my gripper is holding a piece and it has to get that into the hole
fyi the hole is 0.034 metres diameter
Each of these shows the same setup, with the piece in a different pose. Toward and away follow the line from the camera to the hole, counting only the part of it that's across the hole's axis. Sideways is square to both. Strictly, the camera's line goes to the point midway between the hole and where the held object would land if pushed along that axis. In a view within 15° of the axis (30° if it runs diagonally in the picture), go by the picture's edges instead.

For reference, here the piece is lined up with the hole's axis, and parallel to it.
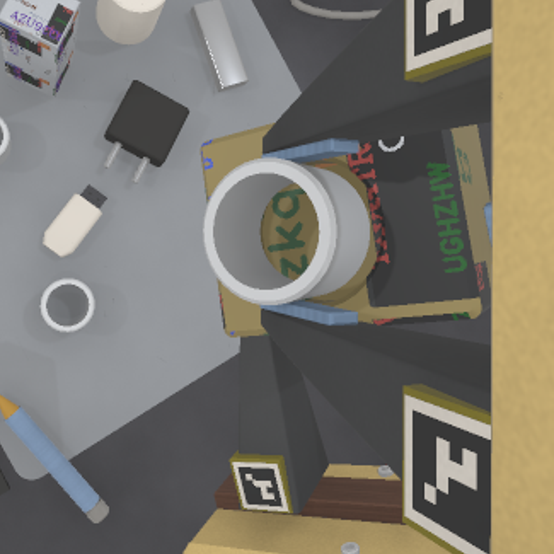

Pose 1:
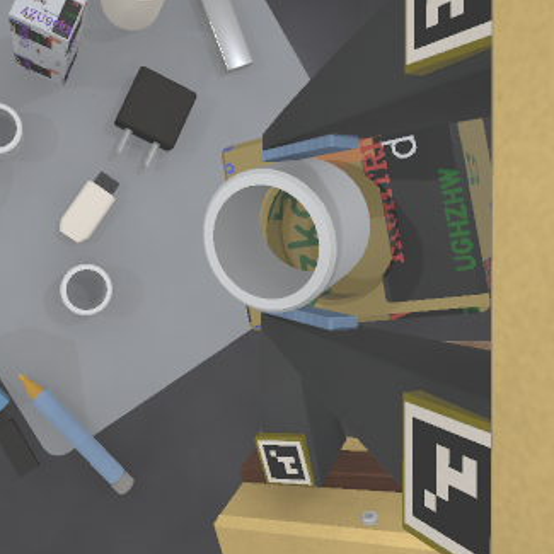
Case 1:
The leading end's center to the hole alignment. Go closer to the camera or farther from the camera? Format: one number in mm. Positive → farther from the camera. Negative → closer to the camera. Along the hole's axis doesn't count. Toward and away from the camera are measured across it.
0.6

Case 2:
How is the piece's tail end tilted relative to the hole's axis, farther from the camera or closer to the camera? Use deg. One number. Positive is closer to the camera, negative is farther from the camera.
-1

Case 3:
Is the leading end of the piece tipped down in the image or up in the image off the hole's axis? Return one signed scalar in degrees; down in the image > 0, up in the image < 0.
-8

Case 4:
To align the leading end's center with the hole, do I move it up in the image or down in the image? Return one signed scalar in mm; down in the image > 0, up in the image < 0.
3.2
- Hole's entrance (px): (325, 232)
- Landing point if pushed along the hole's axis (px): (326, 219)

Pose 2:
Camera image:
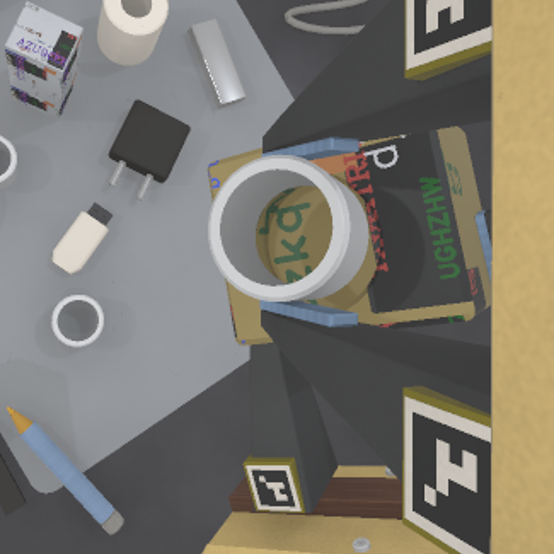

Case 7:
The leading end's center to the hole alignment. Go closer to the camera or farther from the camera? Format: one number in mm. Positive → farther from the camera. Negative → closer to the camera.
2.3

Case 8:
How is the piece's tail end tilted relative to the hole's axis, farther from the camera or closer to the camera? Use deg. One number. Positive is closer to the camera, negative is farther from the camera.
8

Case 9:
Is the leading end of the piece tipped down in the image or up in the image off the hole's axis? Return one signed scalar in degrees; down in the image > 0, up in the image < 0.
4

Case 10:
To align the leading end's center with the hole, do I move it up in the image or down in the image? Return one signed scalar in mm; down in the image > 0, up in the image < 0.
2.1
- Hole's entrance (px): (310, 244)
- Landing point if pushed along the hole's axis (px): (319, 235)

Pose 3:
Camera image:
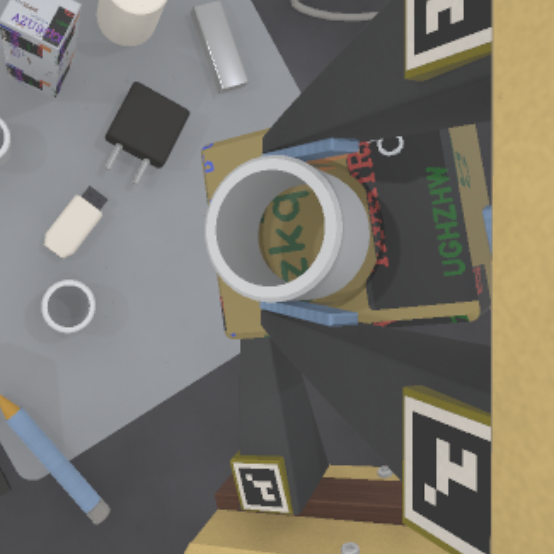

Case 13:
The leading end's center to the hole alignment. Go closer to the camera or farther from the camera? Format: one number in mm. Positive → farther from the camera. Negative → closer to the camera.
0.1

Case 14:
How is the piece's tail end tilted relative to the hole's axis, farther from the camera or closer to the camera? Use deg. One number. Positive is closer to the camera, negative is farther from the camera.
3

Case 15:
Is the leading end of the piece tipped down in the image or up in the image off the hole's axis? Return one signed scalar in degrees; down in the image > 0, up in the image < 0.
4

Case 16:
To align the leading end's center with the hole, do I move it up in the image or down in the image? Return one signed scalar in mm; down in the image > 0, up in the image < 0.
0.0
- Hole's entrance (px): (306, 234)
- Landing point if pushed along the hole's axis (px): (307, 234)

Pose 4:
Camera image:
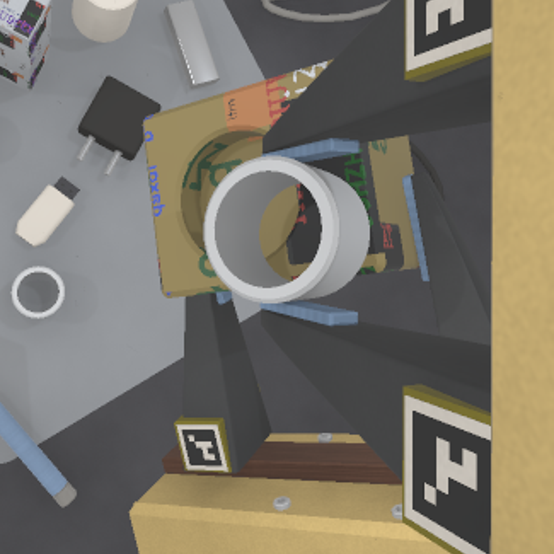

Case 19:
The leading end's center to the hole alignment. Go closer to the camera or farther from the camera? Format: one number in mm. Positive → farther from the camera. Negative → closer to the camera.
20.3

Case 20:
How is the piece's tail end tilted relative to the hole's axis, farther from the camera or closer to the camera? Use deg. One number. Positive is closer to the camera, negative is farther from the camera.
1

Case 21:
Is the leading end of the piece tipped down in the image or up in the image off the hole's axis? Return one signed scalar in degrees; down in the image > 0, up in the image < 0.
1

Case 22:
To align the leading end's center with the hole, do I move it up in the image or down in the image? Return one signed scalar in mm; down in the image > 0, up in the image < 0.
-6.9
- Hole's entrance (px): (235, 196)
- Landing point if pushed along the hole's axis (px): (308, 233)

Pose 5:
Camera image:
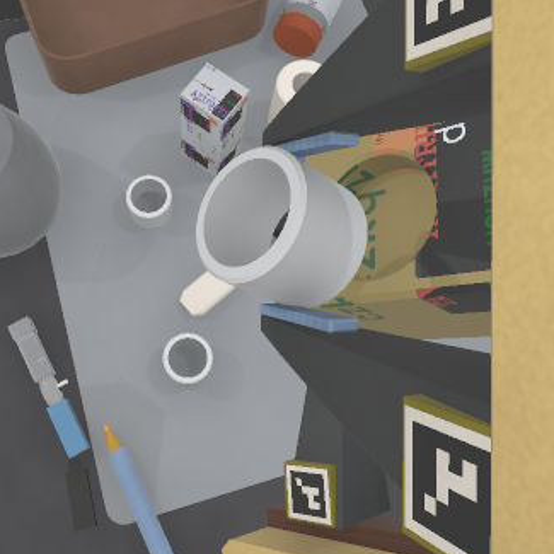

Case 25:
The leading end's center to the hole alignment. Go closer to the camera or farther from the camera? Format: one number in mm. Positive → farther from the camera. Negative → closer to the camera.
7.6

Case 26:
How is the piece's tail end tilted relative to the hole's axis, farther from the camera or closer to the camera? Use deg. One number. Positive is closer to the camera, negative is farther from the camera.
0

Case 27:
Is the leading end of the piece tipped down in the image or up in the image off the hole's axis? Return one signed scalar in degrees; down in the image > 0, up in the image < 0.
0

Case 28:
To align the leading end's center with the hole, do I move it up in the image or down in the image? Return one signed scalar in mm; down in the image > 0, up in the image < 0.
-13.6
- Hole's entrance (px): (371, 213)
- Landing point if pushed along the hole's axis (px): (366, 271)

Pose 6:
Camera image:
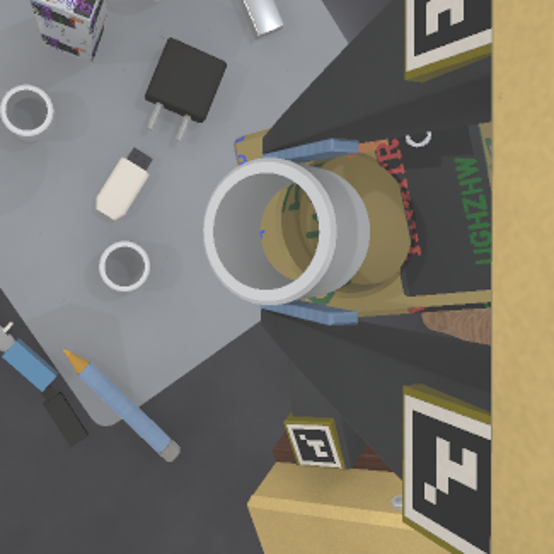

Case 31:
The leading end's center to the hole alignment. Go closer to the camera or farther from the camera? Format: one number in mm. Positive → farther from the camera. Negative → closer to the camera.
-3.7

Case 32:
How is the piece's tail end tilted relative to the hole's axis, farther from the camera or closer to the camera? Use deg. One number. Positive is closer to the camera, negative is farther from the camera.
7

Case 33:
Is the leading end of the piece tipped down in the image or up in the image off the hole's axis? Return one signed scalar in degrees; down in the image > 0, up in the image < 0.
6
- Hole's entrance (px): (340, 225)
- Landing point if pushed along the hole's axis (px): (326, 225)

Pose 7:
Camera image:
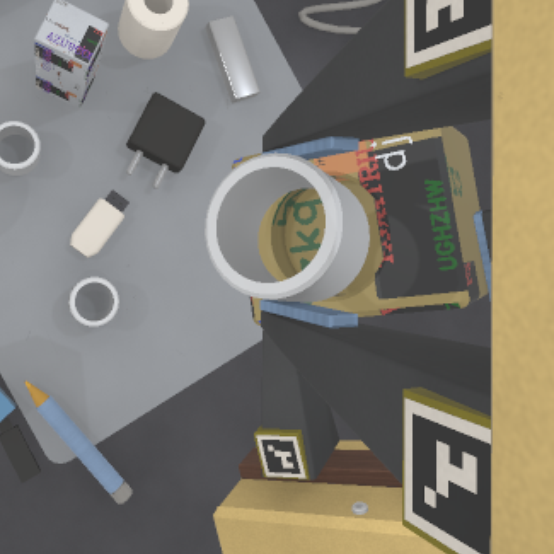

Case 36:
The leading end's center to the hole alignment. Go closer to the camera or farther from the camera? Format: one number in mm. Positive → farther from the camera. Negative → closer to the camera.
6.4

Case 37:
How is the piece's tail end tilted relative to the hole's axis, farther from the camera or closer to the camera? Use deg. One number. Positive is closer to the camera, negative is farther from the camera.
3

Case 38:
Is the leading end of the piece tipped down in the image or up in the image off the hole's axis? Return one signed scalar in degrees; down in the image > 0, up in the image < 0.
7

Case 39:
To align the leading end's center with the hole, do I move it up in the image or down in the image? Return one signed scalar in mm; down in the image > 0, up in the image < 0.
-0.4
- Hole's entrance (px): (324, 236)
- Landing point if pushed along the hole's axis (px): (346, 237)
